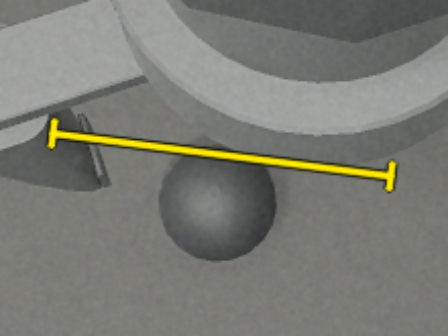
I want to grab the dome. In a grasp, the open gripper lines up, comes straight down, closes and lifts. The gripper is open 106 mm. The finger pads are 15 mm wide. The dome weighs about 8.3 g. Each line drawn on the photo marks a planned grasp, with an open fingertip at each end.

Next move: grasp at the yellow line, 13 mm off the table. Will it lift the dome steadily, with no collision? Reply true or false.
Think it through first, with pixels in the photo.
Open fingertips: (53, 133) and (390, 176)
Way in: clear.
The fingers overlap it by 5 mm from their tips.
They meet a corner or a slope.
That's too steep for friction to hold.
Answer: false
